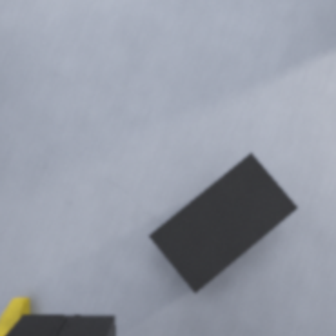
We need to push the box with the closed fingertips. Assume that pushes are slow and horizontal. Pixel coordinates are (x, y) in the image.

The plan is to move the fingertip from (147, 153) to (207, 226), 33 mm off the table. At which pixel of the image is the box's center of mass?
(220, 226)

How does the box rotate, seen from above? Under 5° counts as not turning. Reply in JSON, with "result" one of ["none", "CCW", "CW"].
{"result": "CCW"}
